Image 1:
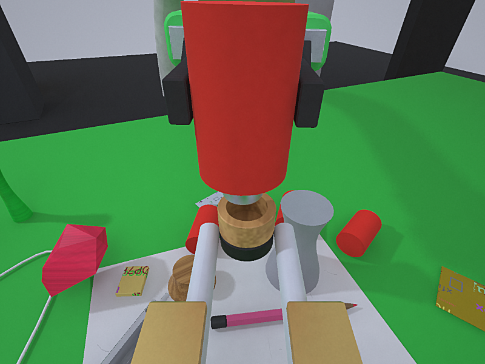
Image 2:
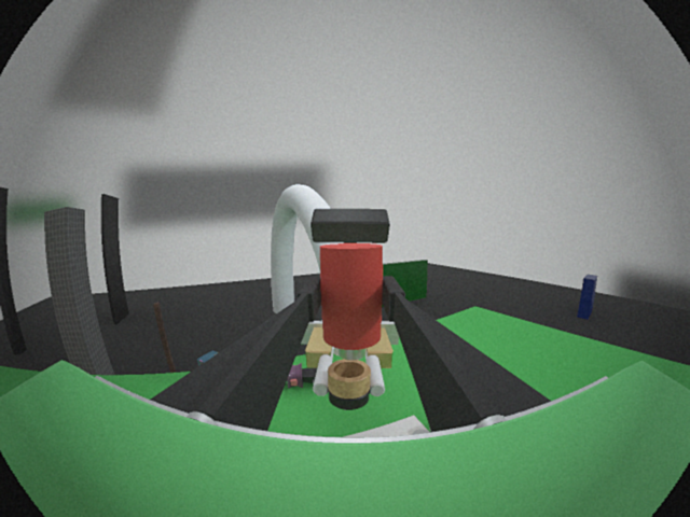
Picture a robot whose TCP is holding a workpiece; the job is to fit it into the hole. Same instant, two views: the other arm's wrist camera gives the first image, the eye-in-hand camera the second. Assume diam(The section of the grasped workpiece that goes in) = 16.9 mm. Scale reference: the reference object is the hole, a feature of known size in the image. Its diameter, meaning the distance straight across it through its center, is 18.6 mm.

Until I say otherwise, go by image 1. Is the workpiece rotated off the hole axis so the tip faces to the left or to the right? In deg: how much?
1° left
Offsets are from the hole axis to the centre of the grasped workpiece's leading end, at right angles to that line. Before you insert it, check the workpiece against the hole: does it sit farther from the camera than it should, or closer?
Closer
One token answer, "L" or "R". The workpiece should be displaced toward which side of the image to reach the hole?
R
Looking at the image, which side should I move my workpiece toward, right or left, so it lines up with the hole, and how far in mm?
Right, 1.7 mm
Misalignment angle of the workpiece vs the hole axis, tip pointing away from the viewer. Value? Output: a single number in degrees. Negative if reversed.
-1
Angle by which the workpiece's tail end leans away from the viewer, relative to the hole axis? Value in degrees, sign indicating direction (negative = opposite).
1
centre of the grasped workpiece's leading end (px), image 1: (242, 192)
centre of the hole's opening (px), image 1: (246, 206)
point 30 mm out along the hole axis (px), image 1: (246, 146)
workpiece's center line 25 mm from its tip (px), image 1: (243, 137)
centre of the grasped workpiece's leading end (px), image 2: (352, 353)
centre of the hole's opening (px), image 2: (349, 369)
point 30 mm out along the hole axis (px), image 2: (349, 324)
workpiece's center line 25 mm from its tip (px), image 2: (351, 315)
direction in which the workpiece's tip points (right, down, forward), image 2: [0.01, 0.99, 0.15]
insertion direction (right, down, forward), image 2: [-0.01, 0.99, 0.14]
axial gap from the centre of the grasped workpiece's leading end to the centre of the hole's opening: 9.9 mm
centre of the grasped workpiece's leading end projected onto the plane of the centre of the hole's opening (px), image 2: (351, 367)
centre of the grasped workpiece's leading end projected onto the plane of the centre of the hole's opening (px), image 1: (242, 209)
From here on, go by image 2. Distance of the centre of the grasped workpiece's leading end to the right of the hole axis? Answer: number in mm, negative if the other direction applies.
1.7
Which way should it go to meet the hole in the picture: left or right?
Left
